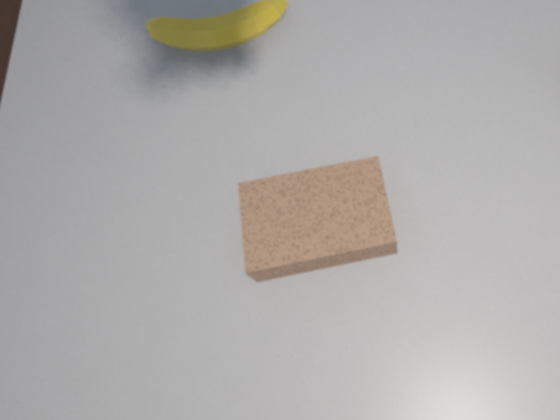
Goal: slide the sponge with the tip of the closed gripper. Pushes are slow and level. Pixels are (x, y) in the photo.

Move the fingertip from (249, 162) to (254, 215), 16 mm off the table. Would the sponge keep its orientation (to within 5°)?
No.

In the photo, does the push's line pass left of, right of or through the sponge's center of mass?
Left of it
